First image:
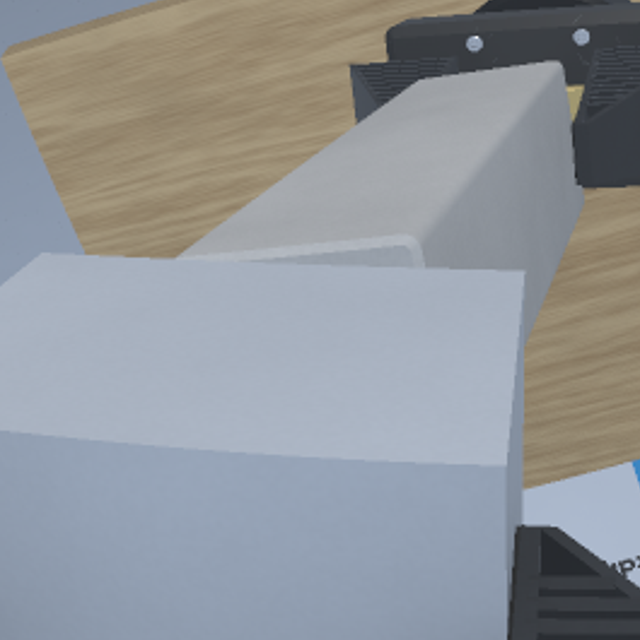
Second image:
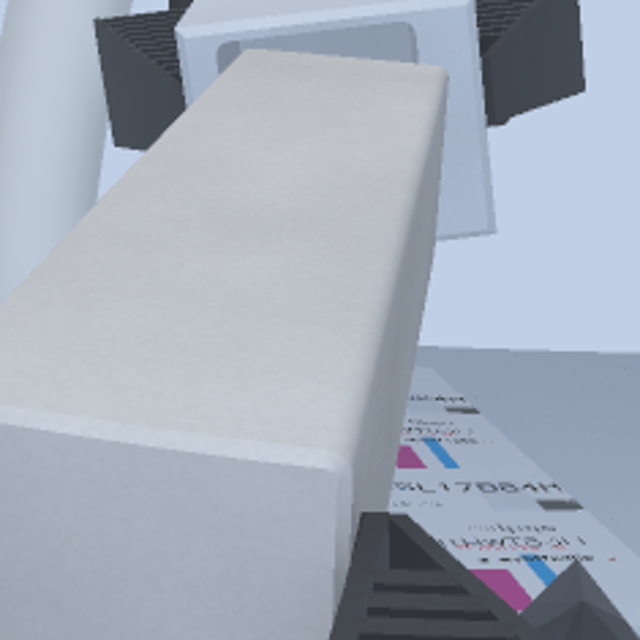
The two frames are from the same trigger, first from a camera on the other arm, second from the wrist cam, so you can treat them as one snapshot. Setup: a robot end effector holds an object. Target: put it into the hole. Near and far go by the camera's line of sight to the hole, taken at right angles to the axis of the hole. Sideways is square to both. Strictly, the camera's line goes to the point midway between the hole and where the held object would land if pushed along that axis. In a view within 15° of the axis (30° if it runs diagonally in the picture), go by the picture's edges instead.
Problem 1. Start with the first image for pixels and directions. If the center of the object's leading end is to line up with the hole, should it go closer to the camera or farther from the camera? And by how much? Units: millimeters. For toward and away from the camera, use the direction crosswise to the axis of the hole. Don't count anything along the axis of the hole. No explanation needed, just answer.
2 mm closer
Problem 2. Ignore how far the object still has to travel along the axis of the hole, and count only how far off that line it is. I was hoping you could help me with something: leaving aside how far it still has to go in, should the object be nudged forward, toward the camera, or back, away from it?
forward
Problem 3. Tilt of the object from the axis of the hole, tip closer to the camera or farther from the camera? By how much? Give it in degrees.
4° farther
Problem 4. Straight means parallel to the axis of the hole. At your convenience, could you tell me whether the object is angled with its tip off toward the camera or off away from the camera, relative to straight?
Away
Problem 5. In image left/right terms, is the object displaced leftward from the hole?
Yes
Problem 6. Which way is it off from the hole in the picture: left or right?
Left
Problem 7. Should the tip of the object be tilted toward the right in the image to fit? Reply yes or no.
yes
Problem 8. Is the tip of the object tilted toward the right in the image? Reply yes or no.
no
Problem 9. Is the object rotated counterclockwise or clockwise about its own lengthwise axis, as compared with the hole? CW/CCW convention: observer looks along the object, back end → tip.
clockwise
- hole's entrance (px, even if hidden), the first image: (304, 432)
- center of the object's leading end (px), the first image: (313, 377)
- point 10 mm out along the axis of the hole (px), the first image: (319, 398)
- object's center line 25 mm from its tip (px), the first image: (364, 314)
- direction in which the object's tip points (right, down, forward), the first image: [-0.15, 0.25, -0.96]
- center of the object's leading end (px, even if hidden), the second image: (338, 156)
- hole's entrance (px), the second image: (326, 128)
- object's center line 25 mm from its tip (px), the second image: (319, 197)
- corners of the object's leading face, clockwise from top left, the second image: (247, 52), (443, 70), (428, 256), (241, 236)
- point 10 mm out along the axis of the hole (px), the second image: (325, 141)
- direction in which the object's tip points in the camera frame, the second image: [0.01, -0.25, 0.97]
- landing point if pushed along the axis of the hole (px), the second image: (339, 131)
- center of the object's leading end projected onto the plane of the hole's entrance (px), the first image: (285, 436)
